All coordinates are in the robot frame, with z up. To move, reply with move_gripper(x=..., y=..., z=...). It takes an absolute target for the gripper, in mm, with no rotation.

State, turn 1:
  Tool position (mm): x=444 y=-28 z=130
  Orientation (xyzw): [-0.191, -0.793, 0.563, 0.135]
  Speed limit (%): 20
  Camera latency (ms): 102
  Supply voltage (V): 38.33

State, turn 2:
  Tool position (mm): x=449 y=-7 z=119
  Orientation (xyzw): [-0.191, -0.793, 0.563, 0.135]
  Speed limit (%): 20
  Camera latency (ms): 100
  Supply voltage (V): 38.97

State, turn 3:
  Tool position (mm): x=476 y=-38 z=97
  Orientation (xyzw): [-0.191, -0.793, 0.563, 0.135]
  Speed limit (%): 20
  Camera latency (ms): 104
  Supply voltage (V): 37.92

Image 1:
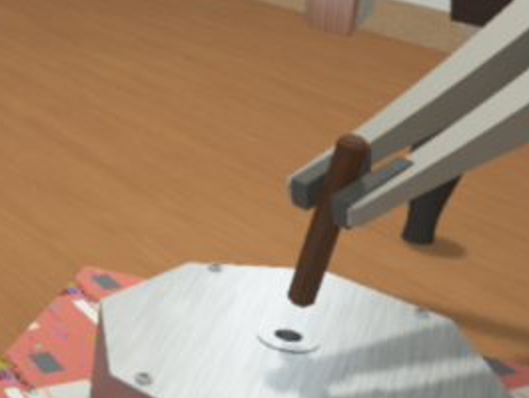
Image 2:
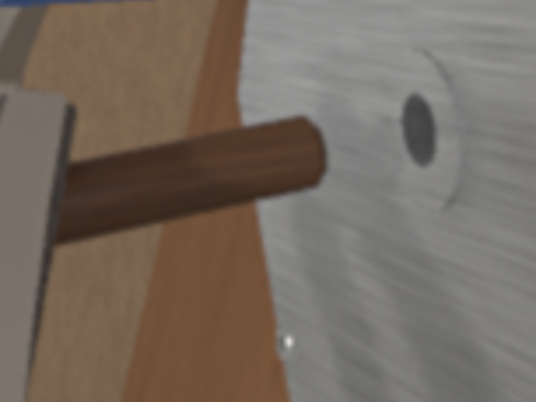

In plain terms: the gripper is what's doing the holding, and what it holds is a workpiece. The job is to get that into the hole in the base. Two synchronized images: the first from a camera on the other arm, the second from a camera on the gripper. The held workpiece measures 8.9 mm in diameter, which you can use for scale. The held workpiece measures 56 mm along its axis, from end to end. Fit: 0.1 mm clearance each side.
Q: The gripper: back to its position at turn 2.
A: move_gripper(x=449, y=-7, z=119)
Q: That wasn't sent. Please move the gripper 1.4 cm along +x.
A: move_gripper(x=490, y=-38, z=97)
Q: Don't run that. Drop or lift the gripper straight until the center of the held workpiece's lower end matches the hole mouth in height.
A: move_gripper(x=476, y=-38, z=84)
